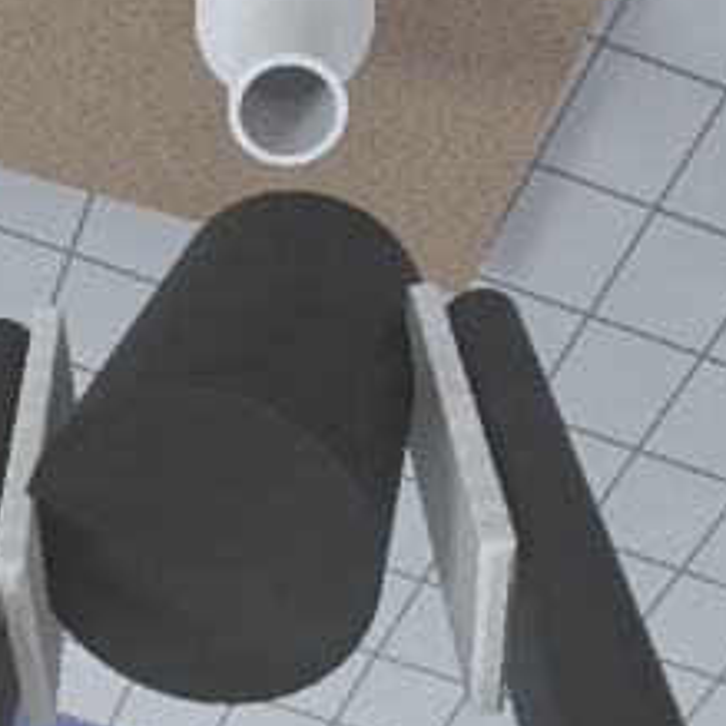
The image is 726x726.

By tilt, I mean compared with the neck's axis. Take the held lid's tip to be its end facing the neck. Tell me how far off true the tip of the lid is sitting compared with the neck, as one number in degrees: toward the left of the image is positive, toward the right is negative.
-10°
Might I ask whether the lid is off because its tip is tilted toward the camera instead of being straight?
No
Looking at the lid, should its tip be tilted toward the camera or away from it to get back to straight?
toward
